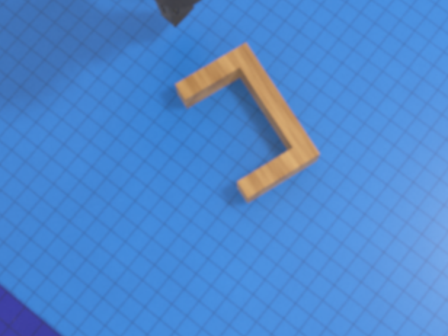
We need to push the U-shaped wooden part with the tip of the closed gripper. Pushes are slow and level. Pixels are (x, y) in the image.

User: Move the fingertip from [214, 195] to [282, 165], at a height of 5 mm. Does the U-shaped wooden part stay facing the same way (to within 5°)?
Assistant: No.
